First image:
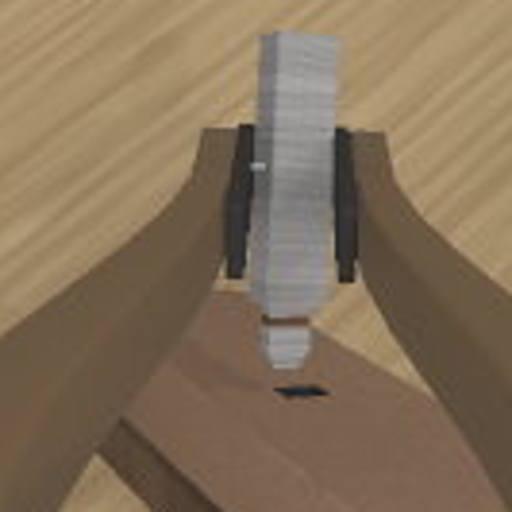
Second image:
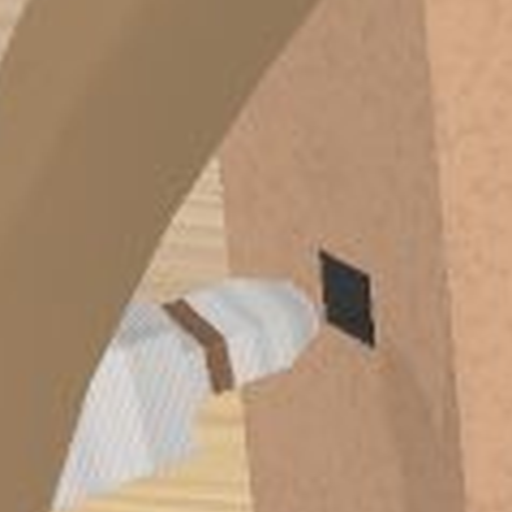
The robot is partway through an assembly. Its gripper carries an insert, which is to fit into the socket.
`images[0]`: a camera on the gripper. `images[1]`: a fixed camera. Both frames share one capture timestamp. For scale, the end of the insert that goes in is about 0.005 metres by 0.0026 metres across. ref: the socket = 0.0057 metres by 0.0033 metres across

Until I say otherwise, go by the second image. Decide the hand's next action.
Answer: Swing the insert's back end 9° toward the top of the picture and 3° to the near side, pivoting on its tip. Roll it 10° counterclockwise, as seen from its back end. Shift the insert 3.9 mm to the far side. Then guide it straight in.

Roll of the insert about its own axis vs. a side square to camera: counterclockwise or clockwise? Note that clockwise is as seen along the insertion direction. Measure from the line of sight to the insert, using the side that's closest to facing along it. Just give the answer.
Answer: clockwise

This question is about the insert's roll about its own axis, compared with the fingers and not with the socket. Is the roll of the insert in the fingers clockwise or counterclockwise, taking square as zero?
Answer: counterclockwise

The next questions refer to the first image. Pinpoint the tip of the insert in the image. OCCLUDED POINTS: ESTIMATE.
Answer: (283, 367)

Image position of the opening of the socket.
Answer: (301, 391)

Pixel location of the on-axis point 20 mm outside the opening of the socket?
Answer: (323, 230)

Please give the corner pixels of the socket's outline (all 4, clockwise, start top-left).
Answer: (274, 388), (315, 385), (329, 394), (288, 398)

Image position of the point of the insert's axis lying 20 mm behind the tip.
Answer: (291, 196)

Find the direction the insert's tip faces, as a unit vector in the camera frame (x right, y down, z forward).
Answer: [-0.05, 0.99, -0.12]

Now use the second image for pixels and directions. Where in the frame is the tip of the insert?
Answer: (303, 305)

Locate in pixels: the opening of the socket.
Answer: (346, 299)

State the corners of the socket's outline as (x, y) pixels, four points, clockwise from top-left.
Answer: (320, 253), (367, 278), (373, 345), (326, 318)

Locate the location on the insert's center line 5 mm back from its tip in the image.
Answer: (208, 342)

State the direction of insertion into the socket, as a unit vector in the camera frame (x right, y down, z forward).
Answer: [0.89, -0.18, 0.42]

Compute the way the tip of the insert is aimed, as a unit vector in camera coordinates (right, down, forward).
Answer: [0.87, -0.34, 0.37]

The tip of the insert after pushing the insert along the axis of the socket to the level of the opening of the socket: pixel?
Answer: (375, 291)

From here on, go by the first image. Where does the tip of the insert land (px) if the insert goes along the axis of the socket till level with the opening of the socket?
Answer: (279, 397)

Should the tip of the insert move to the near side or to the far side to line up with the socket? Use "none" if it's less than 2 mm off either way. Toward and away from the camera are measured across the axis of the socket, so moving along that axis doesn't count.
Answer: far side

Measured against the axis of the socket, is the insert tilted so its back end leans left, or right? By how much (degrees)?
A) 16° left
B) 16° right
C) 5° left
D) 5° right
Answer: C
